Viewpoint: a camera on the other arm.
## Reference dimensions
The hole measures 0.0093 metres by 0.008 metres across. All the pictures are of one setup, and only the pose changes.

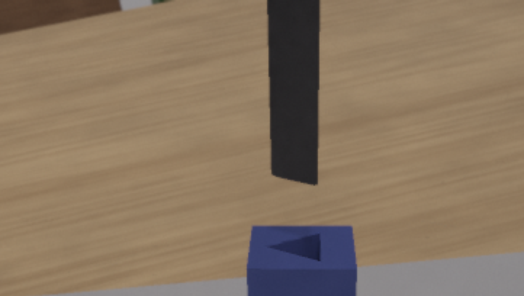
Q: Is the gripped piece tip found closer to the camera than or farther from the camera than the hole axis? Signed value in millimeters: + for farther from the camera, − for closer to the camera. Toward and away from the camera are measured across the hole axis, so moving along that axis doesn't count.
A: 0

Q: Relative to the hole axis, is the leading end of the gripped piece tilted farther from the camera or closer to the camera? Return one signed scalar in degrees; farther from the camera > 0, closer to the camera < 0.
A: 0

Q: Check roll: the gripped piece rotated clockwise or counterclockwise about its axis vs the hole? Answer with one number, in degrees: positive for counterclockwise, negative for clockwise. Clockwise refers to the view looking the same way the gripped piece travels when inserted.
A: 0

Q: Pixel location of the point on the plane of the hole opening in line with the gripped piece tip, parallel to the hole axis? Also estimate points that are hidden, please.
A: (301, 246)

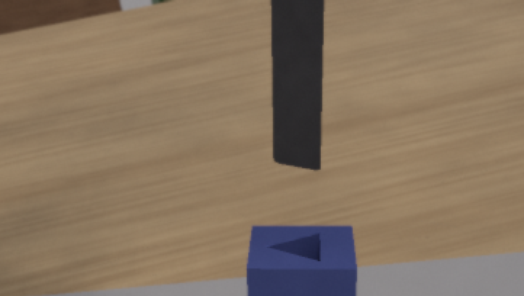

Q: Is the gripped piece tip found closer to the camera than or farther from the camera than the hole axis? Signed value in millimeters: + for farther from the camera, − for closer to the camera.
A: 4

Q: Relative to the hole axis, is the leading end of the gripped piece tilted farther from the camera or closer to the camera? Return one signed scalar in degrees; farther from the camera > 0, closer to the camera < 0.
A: 0

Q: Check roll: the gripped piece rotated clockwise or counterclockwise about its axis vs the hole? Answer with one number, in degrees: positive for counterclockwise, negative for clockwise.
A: 4

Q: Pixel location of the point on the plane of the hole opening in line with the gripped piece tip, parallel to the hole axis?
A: (303, 234)

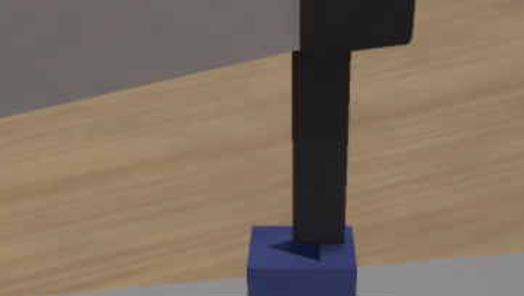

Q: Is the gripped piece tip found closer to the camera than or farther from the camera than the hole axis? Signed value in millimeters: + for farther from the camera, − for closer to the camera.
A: 0

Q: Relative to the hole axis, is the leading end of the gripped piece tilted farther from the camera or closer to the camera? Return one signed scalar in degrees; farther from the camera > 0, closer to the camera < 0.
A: 0

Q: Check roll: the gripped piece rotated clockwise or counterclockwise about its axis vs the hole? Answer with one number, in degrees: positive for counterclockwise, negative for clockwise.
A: 27

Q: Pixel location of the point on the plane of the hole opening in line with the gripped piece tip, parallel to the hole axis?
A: (319, 246)

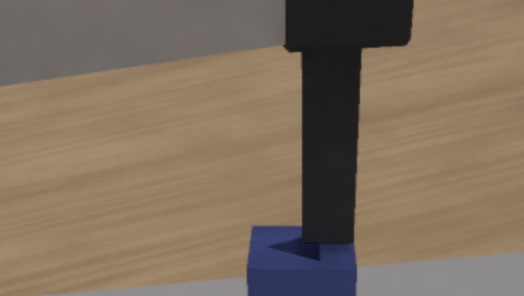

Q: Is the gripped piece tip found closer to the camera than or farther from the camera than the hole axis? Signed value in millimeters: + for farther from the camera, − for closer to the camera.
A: -1

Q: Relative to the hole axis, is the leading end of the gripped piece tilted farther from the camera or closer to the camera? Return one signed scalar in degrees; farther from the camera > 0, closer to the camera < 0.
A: 0

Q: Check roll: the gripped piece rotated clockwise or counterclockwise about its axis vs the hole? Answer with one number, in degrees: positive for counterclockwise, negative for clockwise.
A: 29

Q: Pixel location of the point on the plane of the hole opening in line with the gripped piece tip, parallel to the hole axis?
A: (327, 249)

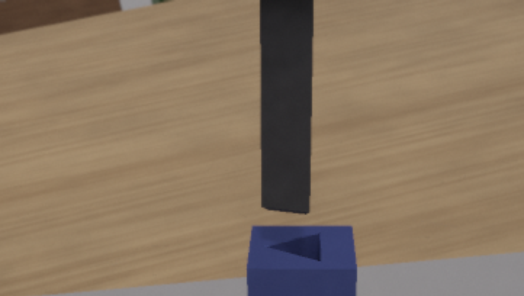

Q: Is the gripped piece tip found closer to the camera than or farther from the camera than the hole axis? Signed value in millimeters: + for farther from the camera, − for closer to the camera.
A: -1

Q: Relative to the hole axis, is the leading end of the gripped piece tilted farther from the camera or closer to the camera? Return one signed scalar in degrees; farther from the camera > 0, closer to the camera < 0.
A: -11

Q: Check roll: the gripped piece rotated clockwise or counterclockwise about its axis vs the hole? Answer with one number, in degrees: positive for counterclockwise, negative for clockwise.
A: 7

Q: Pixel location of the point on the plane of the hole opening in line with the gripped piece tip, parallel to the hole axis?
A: (291, 249)

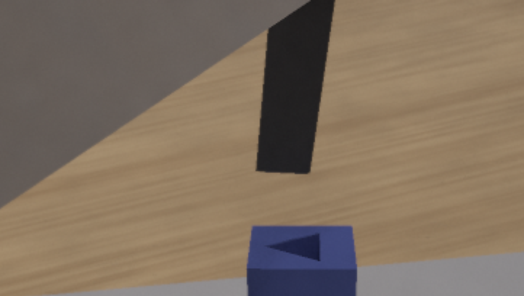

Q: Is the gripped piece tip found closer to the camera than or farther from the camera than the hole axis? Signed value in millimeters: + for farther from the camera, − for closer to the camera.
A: 0

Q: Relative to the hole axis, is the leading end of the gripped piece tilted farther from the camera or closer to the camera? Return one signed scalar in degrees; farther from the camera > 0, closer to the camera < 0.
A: 12

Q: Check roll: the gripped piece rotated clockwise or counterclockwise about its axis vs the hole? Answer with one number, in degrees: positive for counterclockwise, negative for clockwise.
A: 36

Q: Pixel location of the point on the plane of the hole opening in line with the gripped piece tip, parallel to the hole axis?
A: (282, 246)

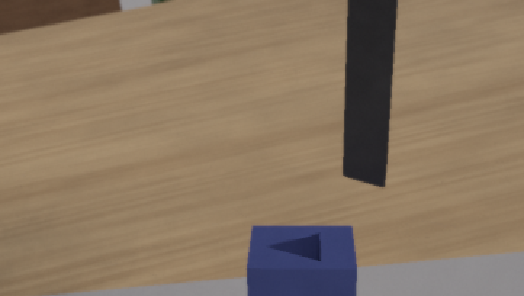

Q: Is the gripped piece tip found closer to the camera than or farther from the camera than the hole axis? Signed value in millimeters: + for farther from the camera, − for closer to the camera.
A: 6

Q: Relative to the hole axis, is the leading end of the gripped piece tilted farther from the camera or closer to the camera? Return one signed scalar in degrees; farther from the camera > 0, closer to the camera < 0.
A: 0

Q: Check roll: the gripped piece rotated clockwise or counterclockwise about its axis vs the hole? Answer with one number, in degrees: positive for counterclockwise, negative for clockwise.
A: -7

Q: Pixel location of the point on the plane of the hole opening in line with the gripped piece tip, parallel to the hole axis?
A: (368, 229)

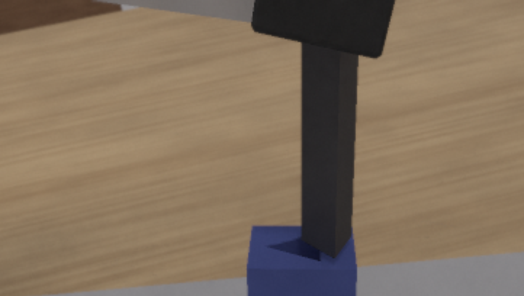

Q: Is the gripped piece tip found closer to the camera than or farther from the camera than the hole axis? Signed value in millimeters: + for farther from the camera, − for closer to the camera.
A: -2

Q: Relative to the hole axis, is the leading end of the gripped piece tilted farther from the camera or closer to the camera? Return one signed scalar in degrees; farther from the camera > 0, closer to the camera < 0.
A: 0

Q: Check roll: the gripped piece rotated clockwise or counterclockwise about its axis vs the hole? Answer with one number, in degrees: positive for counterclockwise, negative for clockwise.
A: -21

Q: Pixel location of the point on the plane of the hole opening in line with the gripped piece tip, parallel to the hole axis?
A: (329, 253)
